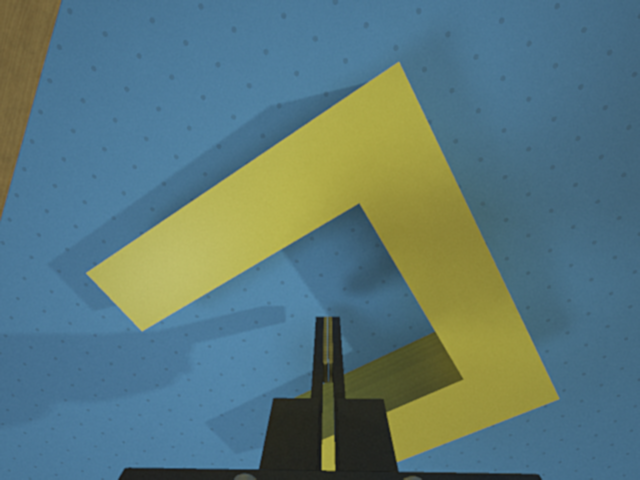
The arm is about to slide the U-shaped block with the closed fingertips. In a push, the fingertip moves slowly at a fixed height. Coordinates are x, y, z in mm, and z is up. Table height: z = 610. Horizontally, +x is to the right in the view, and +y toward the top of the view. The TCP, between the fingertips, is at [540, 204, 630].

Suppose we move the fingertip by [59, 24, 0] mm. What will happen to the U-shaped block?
It slides along with almost no turn.
